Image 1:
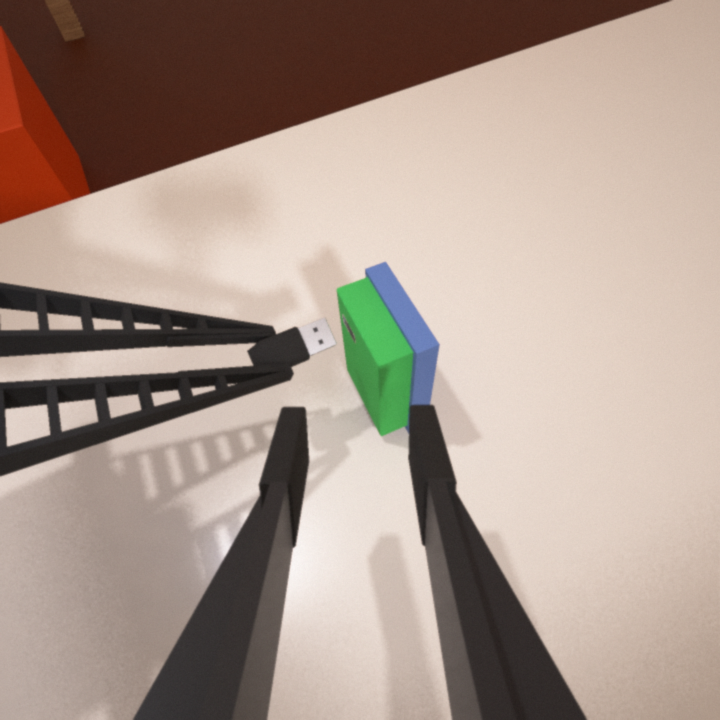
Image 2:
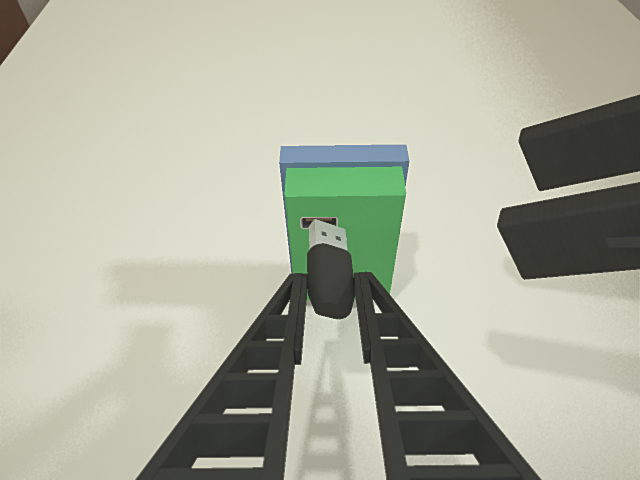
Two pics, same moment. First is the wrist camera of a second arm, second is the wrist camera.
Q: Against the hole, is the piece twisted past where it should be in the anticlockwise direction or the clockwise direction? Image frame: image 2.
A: clockwise
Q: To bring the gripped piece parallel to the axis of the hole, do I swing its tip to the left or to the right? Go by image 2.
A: Right
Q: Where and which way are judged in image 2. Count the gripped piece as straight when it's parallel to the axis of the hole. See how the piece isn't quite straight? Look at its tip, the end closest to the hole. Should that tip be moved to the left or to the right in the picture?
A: Right
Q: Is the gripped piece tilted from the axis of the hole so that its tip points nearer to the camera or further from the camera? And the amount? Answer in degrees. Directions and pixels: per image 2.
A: 1 degree further
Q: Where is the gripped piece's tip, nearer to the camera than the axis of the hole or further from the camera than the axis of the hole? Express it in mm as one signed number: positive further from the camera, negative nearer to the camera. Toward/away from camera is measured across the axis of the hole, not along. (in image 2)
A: -7.2
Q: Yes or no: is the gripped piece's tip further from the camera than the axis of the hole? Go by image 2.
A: No
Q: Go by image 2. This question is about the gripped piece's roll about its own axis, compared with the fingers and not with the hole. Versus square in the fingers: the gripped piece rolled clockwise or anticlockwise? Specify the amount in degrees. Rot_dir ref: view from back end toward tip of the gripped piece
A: 29 degrees clockwise
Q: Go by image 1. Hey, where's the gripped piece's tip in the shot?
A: [330, 331]
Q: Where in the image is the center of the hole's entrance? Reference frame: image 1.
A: [348, 328]
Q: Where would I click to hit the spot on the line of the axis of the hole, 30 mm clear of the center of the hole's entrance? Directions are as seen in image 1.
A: [282, 354]
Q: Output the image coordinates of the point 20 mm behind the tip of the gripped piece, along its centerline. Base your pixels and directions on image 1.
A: [284, 350]
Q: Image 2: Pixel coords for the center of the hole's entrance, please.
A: [318, 222]
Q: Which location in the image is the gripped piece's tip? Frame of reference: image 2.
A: [327, 227]
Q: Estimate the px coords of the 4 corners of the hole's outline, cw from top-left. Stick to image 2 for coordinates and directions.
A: [301, 218], [336, 217], [336, 227], [302, 227]
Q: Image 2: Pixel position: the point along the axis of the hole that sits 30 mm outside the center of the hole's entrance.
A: [318, 290]
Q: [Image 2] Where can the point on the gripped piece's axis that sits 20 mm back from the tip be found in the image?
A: [330, 274]
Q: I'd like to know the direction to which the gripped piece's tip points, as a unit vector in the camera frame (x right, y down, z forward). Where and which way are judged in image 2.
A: [-0.04, -0.75, 0.66]
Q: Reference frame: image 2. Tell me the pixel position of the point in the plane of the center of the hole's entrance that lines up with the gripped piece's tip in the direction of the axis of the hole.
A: [326, 208]
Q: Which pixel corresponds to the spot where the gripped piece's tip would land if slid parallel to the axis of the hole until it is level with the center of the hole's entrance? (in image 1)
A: [350, 323]
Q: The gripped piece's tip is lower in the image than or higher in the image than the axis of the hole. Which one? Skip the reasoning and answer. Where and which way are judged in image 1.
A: Higher
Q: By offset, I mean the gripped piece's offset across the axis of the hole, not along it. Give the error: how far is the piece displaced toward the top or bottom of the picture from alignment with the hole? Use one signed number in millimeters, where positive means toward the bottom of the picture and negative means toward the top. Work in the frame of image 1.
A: -1.6 mm
